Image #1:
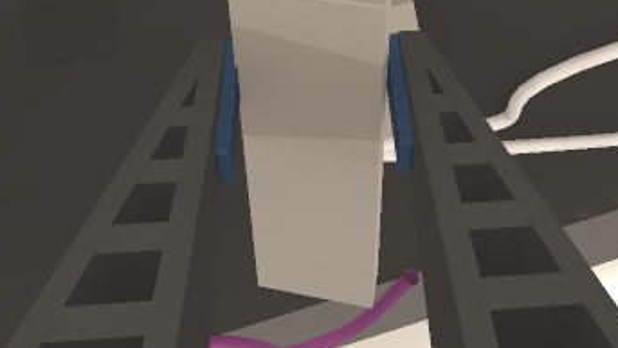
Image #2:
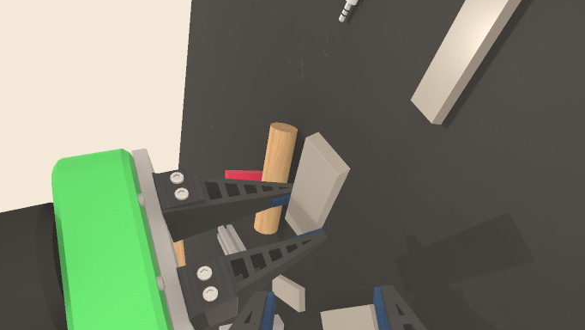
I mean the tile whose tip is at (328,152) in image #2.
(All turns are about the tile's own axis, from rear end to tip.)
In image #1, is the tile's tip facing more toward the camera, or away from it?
away
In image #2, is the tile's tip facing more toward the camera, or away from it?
toward
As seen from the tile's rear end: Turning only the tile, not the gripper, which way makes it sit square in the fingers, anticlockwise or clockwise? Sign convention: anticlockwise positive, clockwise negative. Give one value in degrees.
14
